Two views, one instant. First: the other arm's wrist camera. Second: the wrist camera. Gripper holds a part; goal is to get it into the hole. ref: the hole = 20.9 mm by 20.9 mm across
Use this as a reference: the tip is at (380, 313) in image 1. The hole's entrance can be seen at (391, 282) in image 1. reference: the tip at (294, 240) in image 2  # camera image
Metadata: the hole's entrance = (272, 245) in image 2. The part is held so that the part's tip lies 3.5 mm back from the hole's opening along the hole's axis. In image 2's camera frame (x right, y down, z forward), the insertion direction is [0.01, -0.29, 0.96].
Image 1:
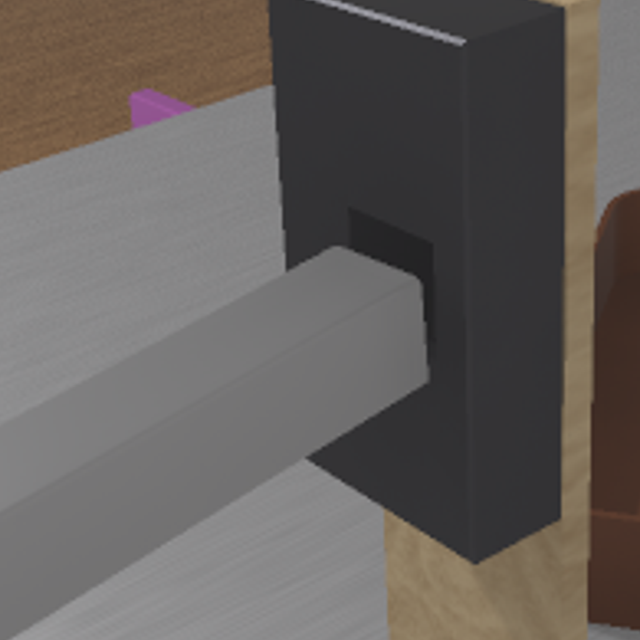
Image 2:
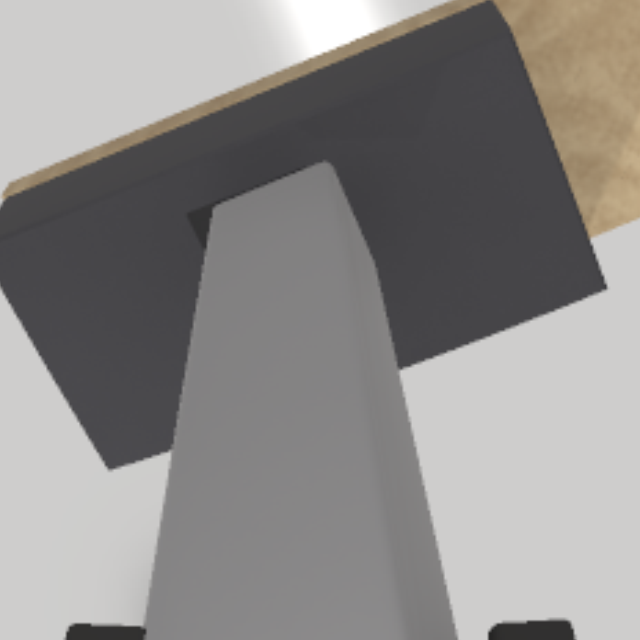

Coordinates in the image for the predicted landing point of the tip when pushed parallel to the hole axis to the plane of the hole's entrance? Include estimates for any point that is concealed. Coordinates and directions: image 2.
(294, 231)

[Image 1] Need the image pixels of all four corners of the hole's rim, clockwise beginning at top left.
(348, 206), (433, 243), (436, 360), (353, 317)

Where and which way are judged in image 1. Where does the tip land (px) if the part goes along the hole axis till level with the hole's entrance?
(396, 307)

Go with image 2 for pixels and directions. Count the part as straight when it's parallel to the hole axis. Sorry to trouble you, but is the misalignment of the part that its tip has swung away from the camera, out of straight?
Yes

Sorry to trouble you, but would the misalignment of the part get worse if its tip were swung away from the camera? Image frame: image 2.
Yes

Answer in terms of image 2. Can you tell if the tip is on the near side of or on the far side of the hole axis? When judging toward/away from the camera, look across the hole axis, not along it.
Near side

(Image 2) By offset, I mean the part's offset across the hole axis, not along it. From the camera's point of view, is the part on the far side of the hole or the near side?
The near side

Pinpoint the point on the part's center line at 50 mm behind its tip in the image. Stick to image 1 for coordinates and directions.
(143, 449)

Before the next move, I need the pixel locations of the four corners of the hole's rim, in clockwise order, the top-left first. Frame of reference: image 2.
(185, 213), (307, 165), (358, 276), (240, 321)

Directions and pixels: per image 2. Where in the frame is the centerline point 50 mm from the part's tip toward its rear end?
(300, 380)

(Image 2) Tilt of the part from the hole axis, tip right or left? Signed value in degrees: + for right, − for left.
-1

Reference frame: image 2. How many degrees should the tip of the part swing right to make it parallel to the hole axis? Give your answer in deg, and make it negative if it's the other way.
1

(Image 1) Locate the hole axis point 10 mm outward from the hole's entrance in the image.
(344, 301)

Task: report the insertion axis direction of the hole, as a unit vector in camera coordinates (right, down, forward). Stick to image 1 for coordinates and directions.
[0.80, -0.32, 0.50]
